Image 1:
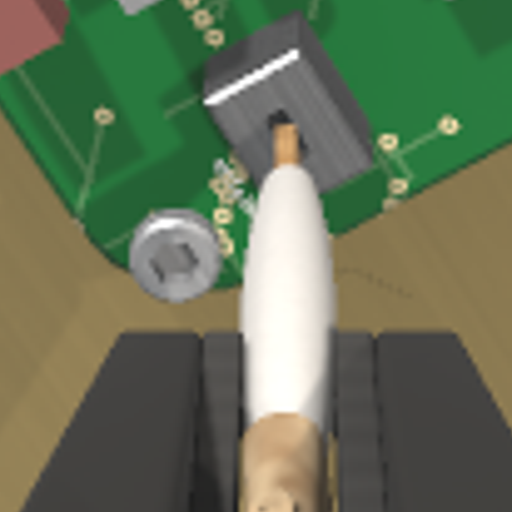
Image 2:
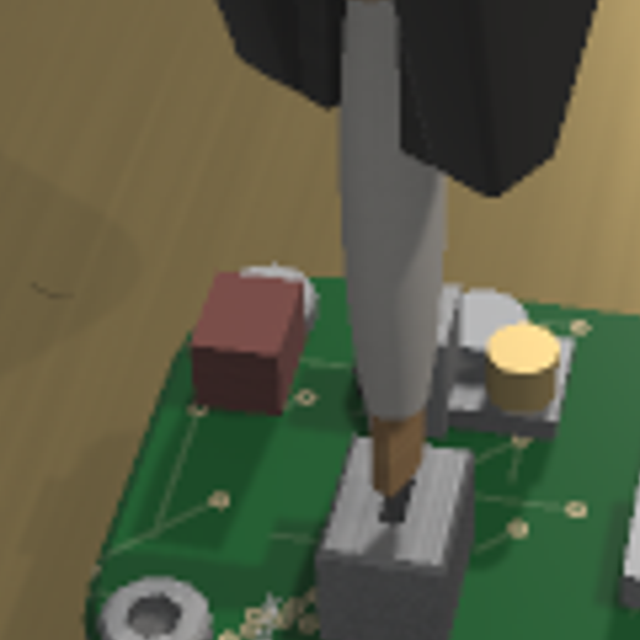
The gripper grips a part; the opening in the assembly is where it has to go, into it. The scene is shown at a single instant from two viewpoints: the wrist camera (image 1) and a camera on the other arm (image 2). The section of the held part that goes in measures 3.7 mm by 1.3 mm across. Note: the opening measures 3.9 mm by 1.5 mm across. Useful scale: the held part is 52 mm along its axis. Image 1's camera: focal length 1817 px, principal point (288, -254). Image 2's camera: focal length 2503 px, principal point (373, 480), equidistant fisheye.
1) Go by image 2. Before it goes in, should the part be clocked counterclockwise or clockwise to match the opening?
counterclockwise
